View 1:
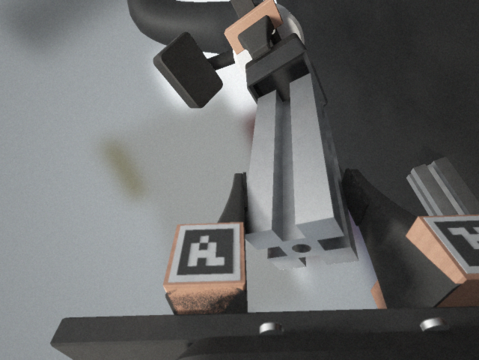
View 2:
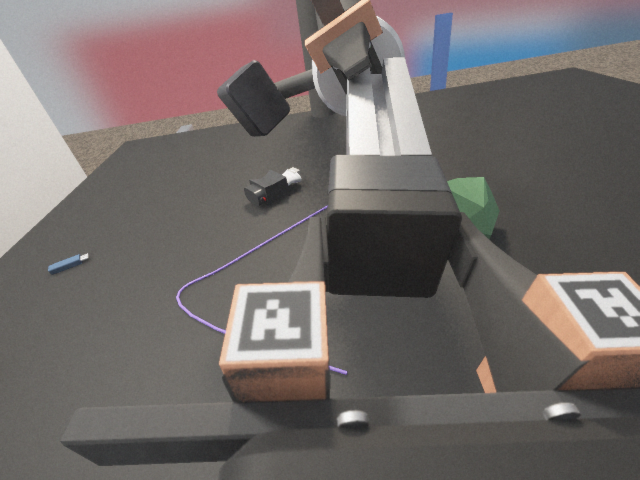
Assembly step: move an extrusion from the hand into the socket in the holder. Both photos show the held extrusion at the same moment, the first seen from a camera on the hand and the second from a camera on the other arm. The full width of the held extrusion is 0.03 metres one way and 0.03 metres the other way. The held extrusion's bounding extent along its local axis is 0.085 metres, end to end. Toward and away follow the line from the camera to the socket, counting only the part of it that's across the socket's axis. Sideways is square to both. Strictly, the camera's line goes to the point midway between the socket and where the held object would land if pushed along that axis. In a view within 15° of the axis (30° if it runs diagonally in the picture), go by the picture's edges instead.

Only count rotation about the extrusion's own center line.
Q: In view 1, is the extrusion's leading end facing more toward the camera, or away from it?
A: Away

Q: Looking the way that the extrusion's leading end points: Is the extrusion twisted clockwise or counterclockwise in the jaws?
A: Counterclockwise

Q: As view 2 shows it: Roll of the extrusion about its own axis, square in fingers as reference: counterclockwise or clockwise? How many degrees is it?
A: 30.0 degrees clockwise

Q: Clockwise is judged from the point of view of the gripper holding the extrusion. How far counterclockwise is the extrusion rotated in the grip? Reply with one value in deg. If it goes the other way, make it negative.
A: 30.0
